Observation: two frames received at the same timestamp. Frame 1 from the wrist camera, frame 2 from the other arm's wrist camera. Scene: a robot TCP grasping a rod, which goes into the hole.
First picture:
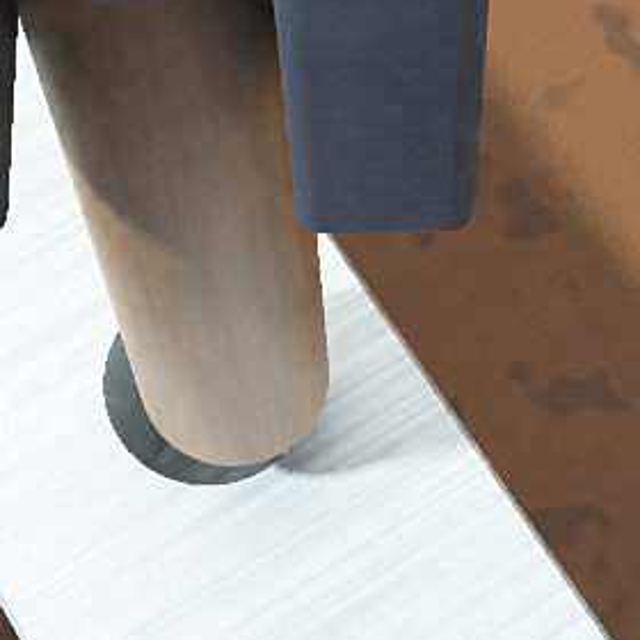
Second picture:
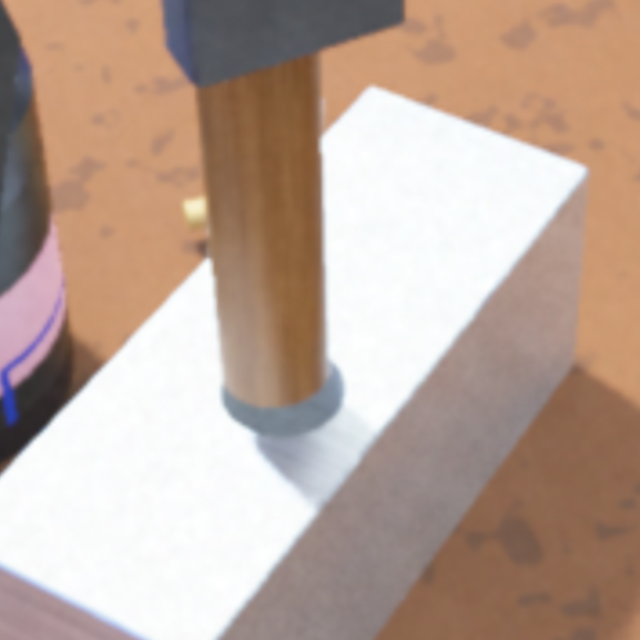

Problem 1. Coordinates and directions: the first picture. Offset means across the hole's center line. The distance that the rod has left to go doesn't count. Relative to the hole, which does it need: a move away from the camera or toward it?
away
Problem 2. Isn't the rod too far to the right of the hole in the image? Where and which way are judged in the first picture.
Yes
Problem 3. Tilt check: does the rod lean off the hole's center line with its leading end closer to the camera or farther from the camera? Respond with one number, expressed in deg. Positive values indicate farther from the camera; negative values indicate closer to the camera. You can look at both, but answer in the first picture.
0
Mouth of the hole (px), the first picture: (209, 380)
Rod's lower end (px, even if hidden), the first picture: (235, 380)
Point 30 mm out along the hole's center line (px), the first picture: (178, 248)
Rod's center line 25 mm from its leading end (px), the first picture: (212, 269)
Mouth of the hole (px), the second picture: (282, 389)
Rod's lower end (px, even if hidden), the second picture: (275, 375)
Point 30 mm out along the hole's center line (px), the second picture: (274, 230)
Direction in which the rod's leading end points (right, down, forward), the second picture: [-0.01, 0.74, 0.67]
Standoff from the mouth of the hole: 6.1 mm
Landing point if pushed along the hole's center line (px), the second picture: (277, 406)
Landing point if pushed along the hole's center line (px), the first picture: (240, 404)
